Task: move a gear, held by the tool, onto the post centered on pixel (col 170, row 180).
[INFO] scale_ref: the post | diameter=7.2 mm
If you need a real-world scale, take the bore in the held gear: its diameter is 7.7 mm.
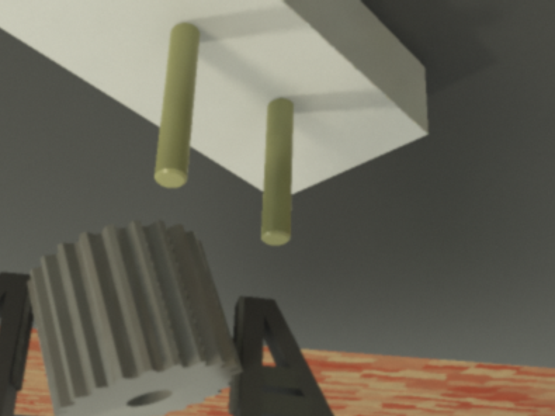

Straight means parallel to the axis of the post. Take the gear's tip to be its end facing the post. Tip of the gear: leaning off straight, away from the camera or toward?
Away
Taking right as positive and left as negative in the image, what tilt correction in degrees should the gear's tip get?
20°
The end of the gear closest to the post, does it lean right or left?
It leans left.
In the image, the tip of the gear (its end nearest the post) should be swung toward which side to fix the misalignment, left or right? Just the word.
right
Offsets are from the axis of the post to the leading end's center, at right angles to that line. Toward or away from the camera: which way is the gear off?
Toward the camera
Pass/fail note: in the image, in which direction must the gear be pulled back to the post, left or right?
Right
